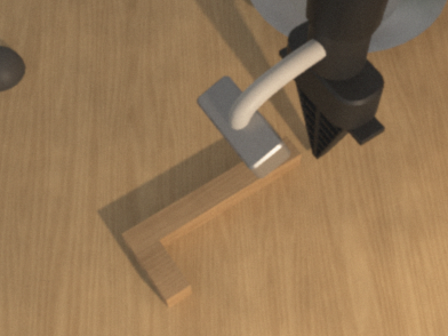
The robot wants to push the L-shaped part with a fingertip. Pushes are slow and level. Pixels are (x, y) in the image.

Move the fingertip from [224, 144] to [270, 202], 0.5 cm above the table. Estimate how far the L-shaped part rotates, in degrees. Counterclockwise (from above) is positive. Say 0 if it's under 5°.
-27
